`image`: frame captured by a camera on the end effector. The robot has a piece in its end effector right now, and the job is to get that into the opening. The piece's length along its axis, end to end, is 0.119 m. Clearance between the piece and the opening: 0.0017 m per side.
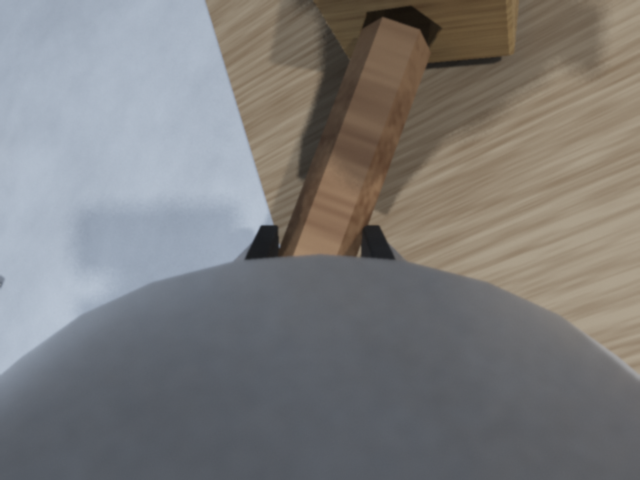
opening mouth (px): [398, 33]
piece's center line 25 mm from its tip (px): [372, 106]
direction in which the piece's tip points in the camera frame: [0.35, -0.94, 0.07]
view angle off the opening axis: 56 degrees
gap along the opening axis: 3.7 mm
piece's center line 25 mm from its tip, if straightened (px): [386, 107]
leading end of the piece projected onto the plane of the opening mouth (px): [397, 31]
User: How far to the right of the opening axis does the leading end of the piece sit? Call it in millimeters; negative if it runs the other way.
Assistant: -0.4
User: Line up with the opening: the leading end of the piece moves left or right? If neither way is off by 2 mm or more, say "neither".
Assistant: neither
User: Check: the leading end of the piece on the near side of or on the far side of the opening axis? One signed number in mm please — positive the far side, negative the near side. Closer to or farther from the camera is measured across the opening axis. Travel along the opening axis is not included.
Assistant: -1.0
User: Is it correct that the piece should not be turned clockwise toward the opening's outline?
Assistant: Yes
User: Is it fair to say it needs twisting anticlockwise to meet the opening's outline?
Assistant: Yes
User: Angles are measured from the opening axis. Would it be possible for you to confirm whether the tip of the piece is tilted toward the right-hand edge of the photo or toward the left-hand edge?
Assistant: It is tilted toward the right-hand edge.
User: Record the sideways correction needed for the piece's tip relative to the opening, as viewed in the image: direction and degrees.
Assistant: Left, 12°
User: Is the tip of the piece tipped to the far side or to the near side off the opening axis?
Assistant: near side
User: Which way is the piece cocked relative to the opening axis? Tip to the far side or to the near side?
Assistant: near side
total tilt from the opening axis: 12 degrees
